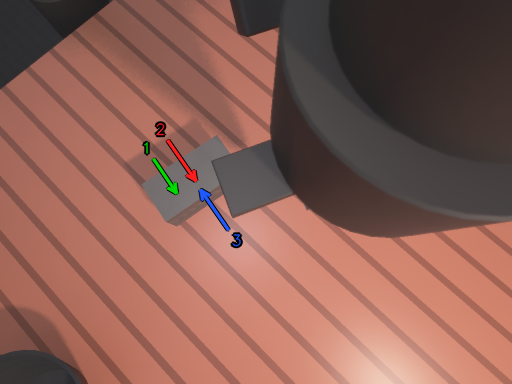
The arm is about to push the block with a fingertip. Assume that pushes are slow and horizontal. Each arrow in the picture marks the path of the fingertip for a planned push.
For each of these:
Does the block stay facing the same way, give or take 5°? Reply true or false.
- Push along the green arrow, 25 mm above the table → false
